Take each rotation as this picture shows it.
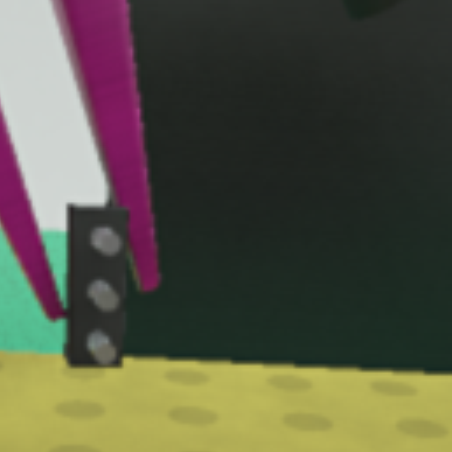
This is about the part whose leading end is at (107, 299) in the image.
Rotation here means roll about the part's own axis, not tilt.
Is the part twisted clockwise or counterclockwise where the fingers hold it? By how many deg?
Clockwise, 19°
